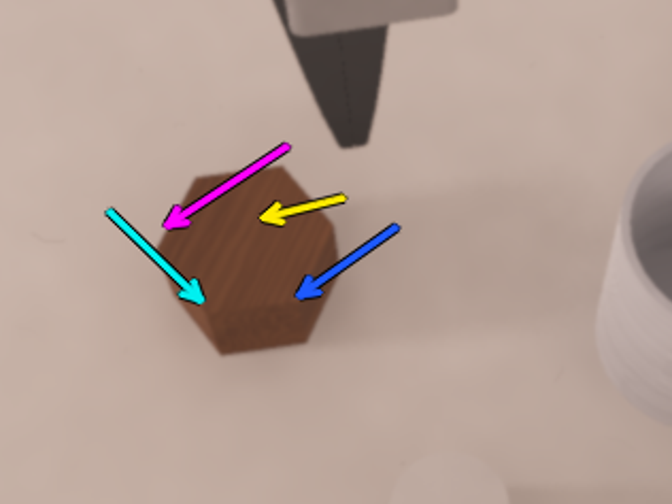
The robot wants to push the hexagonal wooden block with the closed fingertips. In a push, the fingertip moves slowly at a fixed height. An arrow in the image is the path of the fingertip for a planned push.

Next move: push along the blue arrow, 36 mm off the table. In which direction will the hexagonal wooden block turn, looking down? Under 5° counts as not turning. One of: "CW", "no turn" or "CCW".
CW
